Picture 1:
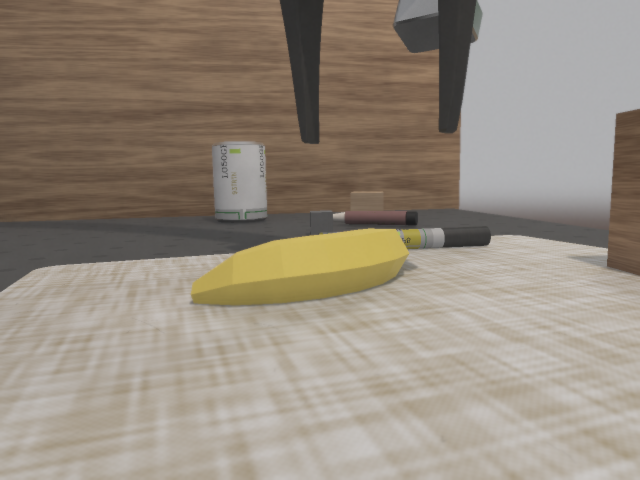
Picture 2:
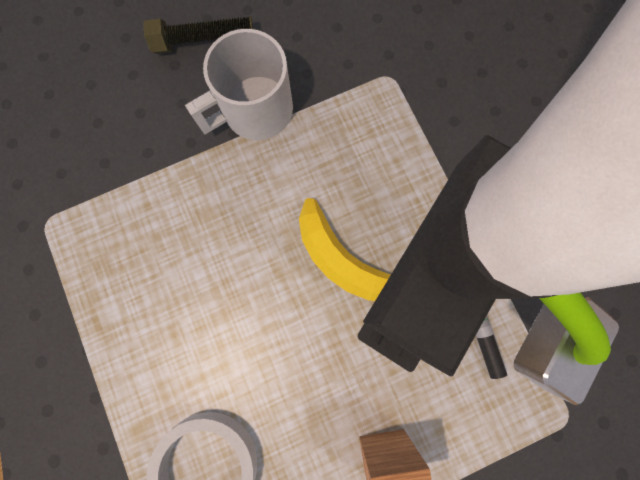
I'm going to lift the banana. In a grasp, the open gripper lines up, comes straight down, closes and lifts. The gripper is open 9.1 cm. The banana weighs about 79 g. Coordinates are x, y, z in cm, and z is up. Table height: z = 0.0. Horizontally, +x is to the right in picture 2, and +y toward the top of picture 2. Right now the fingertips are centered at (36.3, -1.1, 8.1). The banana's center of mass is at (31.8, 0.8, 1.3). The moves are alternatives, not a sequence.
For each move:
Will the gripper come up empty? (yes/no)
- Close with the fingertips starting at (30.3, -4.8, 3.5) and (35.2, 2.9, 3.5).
yes
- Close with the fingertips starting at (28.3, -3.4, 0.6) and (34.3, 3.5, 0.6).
no
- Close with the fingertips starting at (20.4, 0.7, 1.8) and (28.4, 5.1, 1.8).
yes
